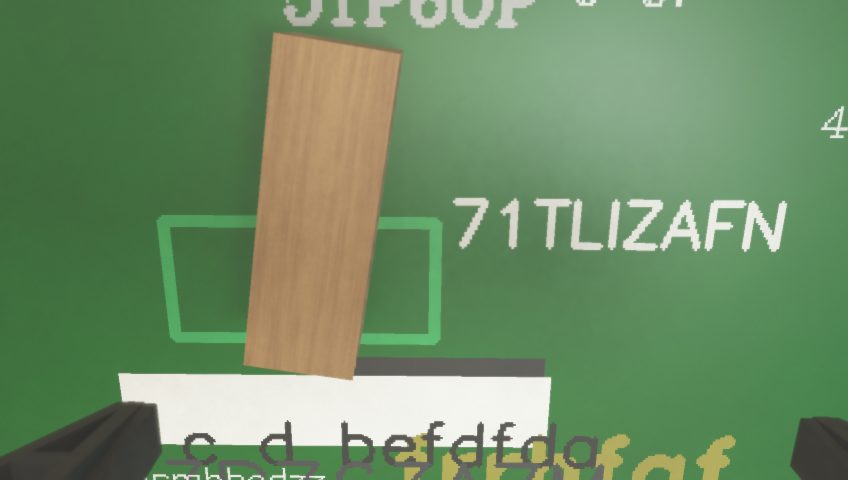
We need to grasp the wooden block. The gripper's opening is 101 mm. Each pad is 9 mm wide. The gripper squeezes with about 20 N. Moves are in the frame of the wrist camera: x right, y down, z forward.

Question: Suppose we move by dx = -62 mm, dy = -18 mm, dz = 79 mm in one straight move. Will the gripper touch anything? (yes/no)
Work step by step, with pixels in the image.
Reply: Path of the gripper's tip: (478, 433) to (232, 286)
Height above the table: 76 mm to -5 mm
After 96 mm, a finger hits the table at (432, 310).
Answer: yes
